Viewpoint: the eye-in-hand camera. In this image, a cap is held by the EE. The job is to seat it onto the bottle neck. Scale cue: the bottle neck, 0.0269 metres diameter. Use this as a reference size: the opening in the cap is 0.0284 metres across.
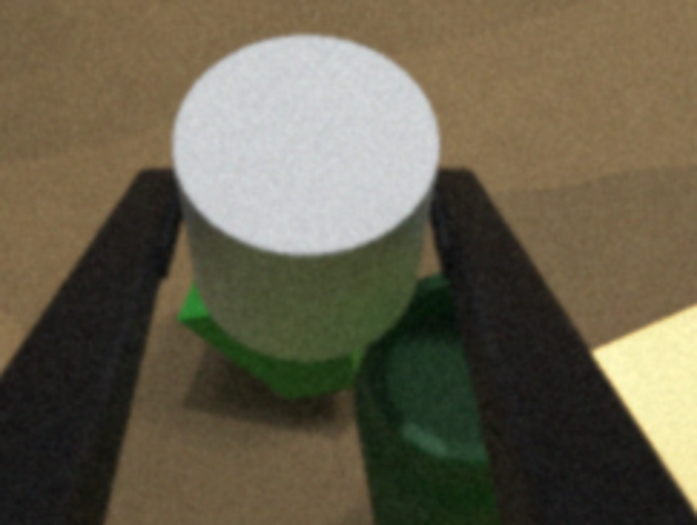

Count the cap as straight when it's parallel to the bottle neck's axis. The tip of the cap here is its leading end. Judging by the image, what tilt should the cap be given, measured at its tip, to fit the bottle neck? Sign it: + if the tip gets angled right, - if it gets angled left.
6°
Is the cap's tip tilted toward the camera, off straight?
Yes.
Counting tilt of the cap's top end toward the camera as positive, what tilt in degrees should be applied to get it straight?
2°
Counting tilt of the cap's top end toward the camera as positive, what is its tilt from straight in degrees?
-2°
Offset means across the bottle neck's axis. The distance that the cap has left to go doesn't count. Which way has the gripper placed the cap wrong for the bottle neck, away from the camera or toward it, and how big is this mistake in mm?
Away from the camera, 16 mm.
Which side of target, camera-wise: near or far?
Far.
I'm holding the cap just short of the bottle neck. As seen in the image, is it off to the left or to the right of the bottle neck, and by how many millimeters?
To the left, 20 mm
